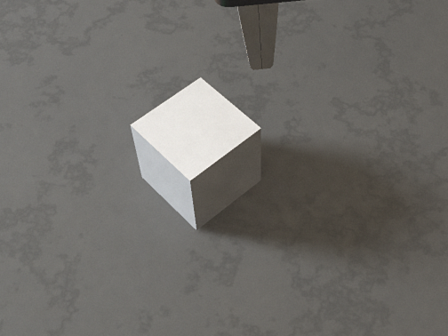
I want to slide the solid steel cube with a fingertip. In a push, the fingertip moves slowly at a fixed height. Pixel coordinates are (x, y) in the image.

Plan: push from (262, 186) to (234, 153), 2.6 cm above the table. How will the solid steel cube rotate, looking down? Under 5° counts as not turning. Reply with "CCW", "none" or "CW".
CCW
